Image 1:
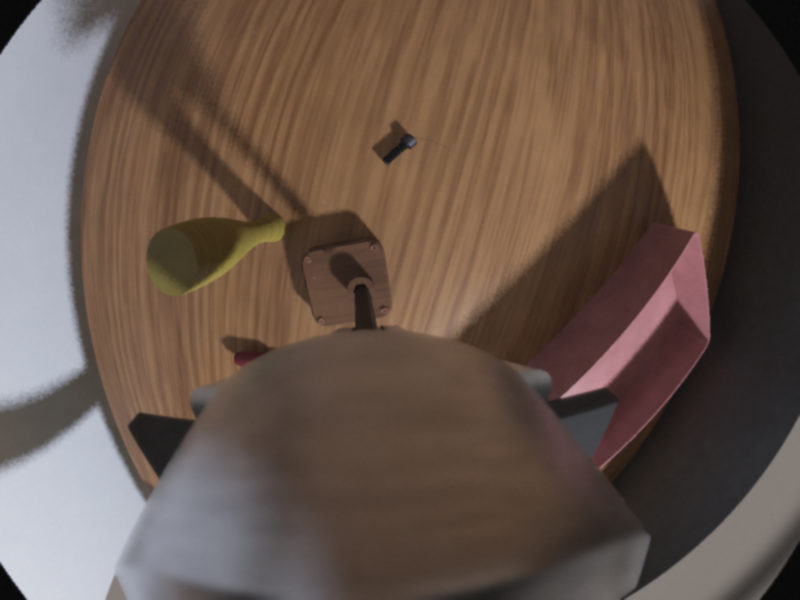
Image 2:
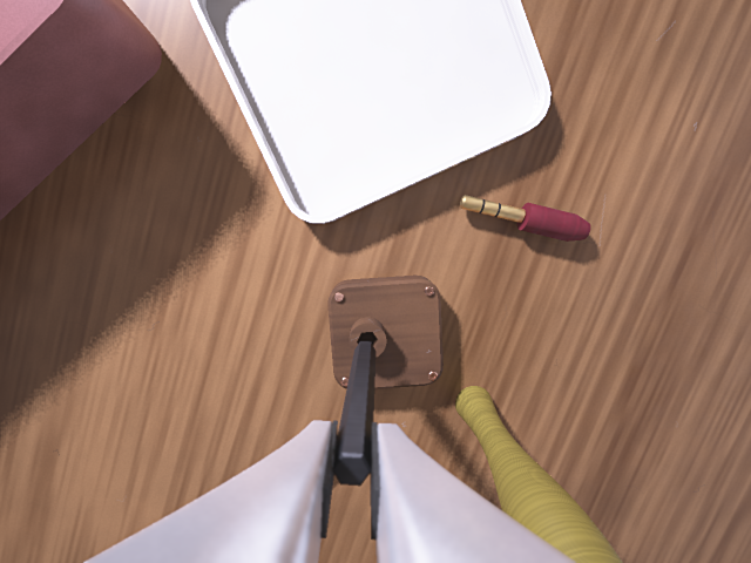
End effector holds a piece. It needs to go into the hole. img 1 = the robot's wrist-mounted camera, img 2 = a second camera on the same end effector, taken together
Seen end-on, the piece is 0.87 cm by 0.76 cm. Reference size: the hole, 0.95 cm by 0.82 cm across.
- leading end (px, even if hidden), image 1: [362, 293]
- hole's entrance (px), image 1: [361, 290]
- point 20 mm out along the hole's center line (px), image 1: [360, 302]
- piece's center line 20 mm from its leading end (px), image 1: [363, 305]
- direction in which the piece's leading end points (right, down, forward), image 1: [-0.13, -0.33, 0.94]
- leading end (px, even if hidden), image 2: [365, 349]
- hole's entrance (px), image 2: [367, 341]
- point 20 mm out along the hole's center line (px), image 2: [367, 357]
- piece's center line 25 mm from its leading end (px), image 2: [362, 375]
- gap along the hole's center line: 8.3 mm
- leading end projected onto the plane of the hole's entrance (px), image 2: [365, 343]
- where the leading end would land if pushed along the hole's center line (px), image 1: [362, 289]
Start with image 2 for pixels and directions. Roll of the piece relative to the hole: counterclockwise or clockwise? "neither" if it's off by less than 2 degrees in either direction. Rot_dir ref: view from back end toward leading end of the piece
clockwise
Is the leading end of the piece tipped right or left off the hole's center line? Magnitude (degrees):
2 degrees right
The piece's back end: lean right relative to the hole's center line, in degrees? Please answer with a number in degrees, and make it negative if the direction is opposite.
-2
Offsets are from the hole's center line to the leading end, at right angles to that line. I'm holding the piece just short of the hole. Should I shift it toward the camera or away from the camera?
I should shift it toward the camera.
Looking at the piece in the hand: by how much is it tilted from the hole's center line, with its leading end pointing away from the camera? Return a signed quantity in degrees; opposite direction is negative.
-1
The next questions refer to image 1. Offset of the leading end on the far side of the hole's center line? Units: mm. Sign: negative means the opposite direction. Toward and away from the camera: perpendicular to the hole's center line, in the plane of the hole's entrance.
-1.1
